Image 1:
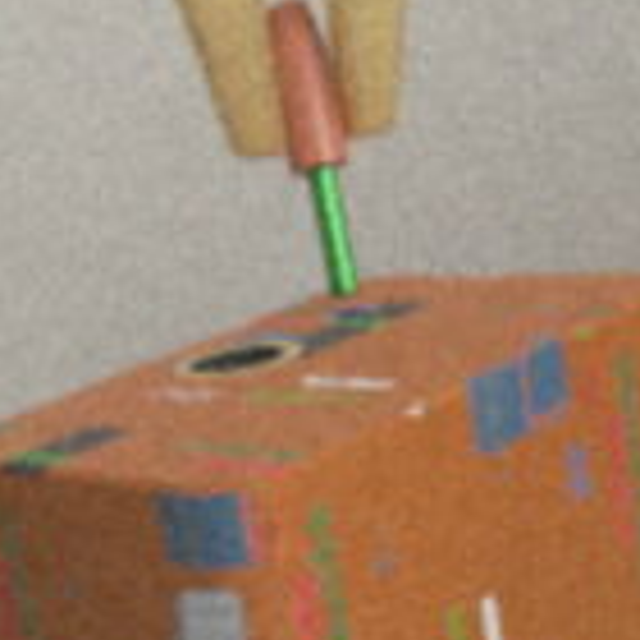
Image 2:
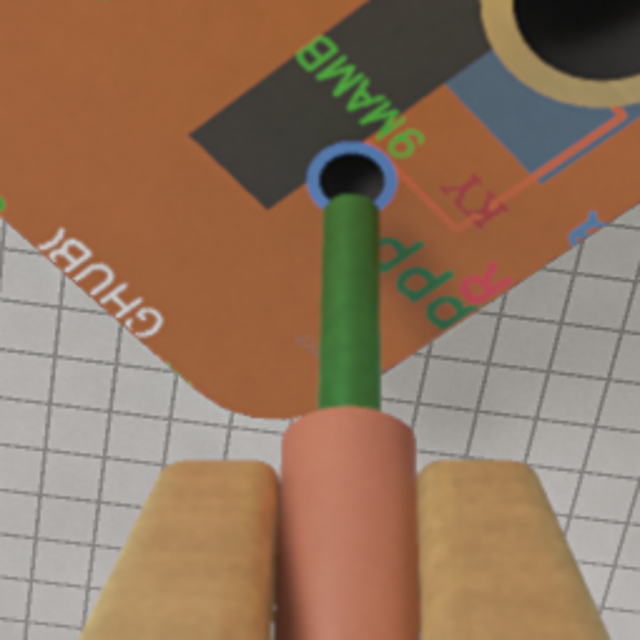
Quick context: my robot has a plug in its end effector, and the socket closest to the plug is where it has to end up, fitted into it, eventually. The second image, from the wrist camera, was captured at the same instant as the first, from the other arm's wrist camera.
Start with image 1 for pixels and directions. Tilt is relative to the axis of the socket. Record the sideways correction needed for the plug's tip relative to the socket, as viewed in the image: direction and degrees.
Left, 2°
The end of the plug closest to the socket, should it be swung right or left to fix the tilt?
It should be swung left.
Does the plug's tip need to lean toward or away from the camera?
It needs to lean away from the camera.
